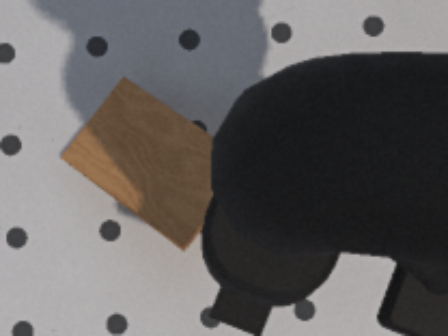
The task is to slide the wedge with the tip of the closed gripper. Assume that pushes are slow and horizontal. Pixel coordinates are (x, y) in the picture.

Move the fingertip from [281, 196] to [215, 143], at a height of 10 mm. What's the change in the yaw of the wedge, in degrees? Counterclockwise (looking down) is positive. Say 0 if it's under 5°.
29
